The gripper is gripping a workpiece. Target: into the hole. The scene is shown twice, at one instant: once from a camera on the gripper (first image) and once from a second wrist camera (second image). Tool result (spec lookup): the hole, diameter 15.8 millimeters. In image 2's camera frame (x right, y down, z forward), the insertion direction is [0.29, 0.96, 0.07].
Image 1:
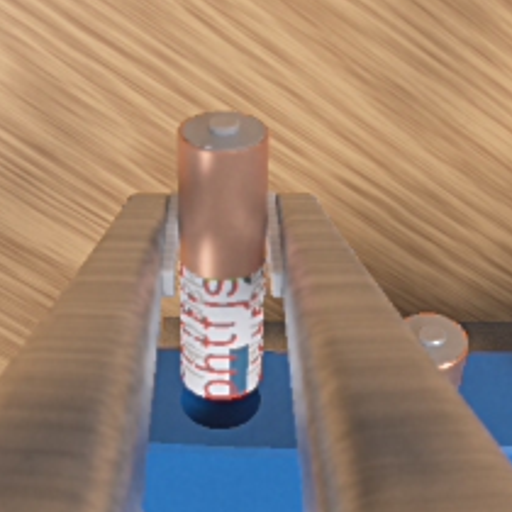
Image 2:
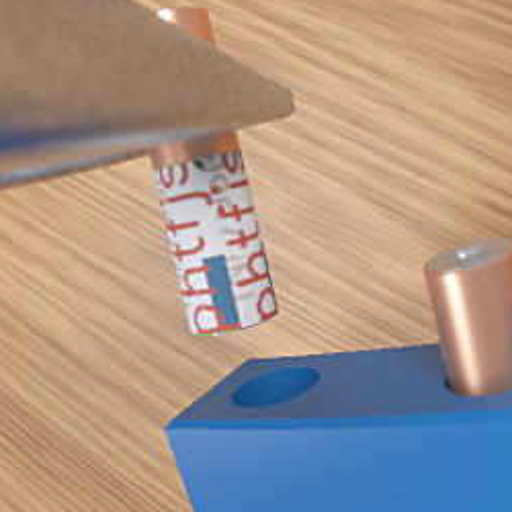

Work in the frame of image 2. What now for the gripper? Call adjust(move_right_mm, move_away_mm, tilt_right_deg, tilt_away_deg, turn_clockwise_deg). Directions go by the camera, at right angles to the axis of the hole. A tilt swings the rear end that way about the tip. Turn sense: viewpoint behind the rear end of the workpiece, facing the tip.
adjust(3.3, 5.1, -3, -5, 0)
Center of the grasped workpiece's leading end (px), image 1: [221, 373]
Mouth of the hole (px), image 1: [220, 398]
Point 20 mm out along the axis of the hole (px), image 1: [220, 328]
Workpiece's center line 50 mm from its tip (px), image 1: [223, 129]
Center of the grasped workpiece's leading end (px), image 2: [235, 323]
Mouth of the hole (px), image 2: [275, 386]
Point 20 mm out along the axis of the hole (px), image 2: [242, 277]
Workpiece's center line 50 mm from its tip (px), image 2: [164, 19]
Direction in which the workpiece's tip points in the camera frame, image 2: [0.23, 0.97, -0.02]
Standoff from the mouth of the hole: 14 mm
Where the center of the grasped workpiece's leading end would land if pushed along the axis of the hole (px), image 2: [259, 402]
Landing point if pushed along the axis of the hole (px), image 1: [221, 422]
